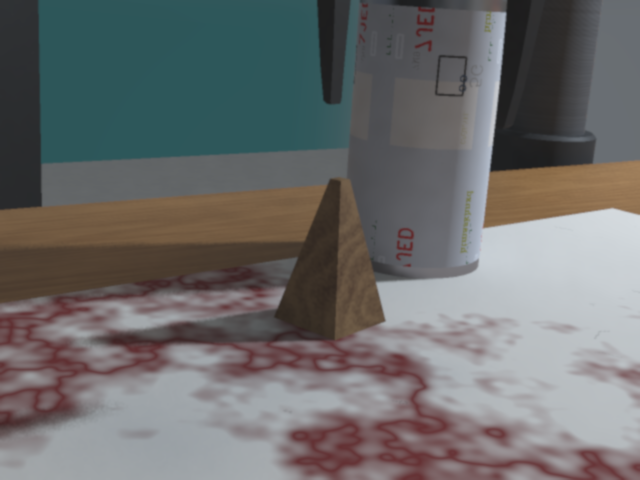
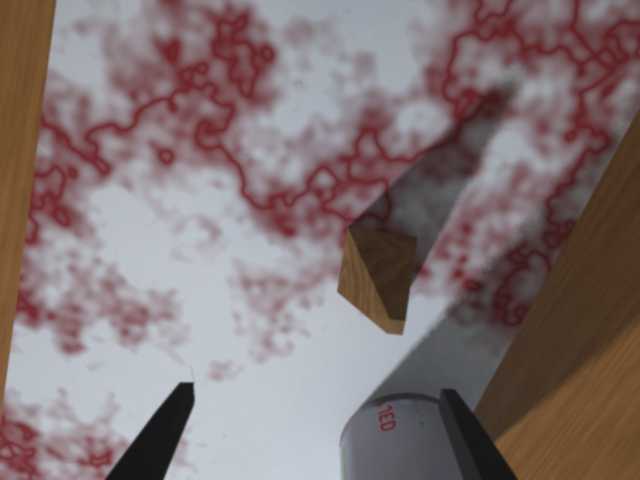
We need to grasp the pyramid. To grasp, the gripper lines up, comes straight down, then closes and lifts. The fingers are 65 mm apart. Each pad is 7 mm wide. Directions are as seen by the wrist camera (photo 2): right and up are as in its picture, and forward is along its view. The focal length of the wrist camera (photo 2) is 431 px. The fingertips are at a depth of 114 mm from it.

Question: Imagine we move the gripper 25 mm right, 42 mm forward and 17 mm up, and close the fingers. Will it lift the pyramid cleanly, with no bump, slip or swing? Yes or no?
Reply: Yes

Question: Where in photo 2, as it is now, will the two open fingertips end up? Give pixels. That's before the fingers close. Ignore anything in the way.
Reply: (297, 304) and (477, 308)

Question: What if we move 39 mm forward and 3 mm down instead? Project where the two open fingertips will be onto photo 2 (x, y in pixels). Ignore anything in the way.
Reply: (226, 362) and (409, 367)

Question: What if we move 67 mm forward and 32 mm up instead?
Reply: (240, 258) and (395, 262)
